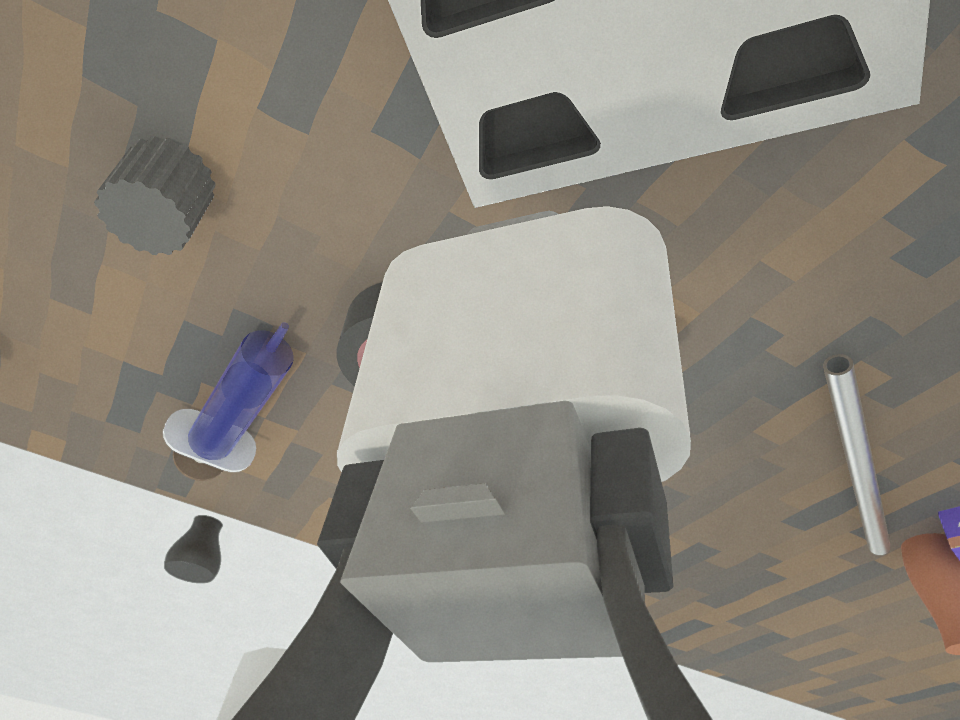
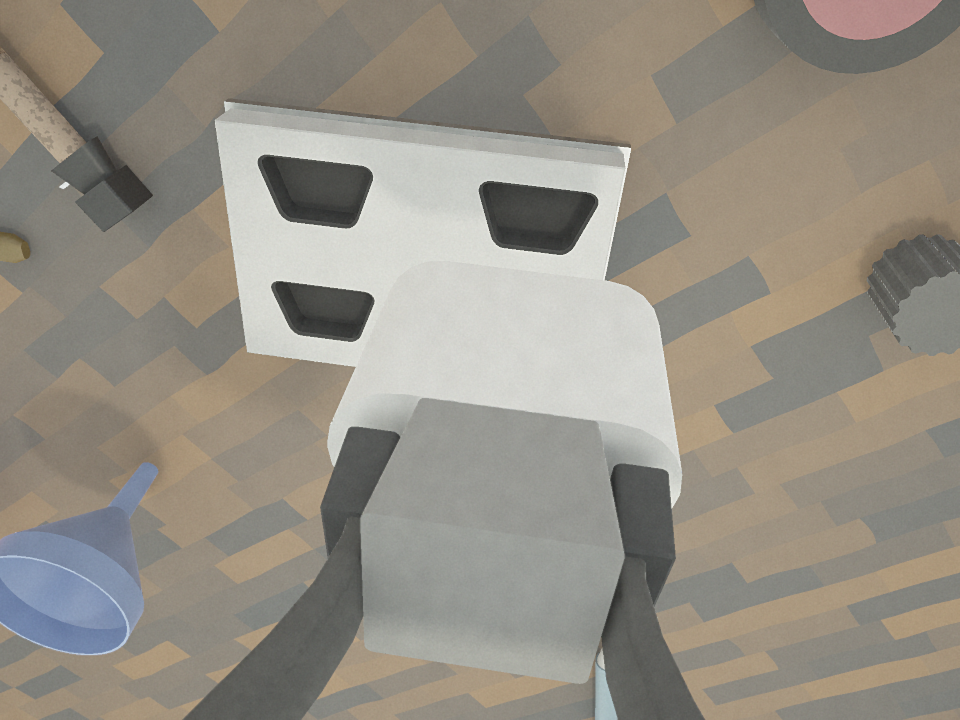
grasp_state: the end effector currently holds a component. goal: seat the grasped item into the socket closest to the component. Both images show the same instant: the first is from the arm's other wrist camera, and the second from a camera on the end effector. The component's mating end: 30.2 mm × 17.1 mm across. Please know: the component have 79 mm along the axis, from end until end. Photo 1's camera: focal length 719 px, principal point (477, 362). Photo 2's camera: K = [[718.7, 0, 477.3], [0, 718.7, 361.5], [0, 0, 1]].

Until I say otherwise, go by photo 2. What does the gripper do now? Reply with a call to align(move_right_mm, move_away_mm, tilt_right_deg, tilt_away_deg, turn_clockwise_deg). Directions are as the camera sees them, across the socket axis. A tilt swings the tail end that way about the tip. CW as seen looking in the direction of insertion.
align(0.0, 0.0, 0, 0, 0)
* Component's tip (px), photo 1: (521, 249)
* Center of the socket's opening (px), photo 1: (531, 135)
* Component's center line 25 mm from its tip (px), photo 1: (515, 335)
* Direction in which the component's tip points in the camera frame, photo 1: [0.09, -0.74, 0.66]
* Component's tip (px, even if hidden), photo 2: (523, 303)
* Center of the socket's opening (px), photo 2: (535, 220)
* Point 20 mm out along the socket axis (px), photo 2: (530, 253)
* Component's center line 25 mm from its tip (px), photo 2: (514, 368)
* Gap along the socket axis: 44.7 mm
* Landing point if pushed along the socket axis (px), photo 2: (535, 220)
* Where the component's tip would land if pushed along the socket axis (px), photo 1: (531, 135)
